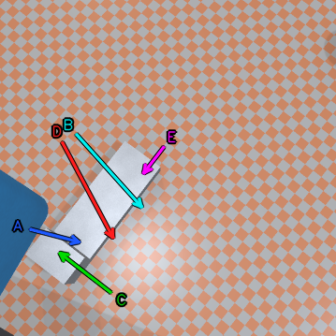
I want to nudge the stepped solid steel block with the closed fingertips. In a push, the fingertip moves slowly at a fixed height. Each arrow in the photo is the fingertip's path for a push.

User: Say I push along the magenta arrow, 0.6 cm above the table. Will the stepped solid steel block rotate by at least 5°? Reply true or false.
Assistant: false
